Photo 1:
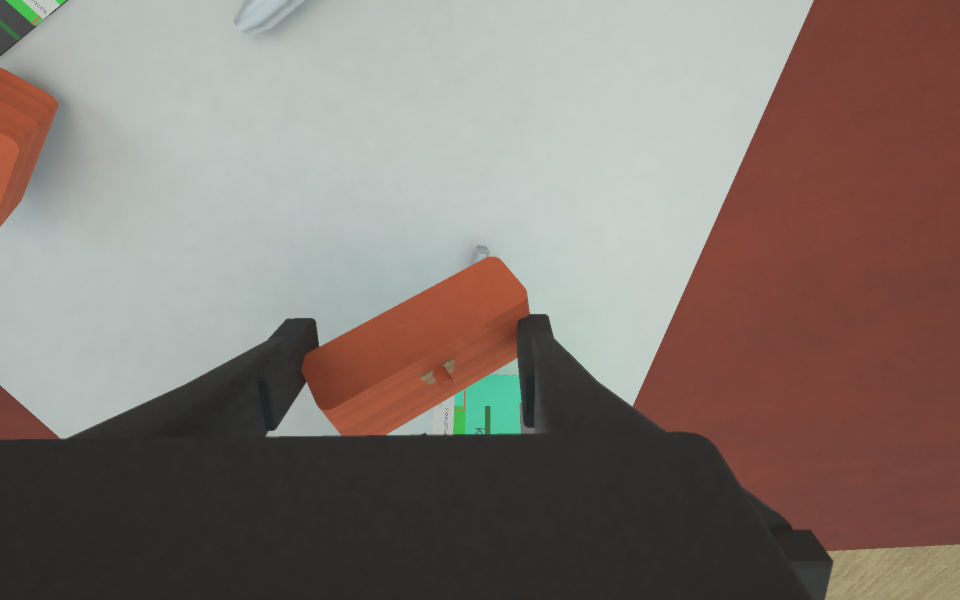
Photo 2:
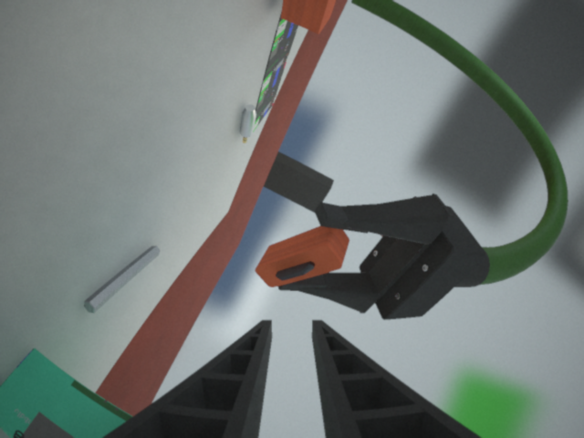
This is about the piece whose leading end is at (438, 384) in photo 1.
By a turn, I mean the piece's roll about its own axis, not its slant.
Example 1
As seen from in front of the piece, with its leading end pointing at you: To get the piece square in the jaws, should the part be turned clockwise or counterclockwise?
counterclockwise

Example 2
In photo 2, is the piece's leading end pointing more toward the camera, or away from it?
toward

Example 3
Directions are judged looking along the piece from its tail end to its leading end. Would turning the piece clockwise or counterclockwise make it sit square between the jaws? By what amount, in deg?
clockwise, 30 degrees

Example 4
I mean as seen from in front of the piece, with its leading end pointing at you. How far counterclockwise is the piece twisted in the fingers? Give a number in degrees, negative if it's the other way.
-30

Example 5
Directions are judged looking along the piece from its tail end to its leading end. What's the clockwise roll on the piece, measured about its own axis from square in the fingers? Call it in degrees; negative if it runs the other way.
-30

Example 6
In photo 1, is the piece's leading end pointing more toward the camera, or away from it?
away
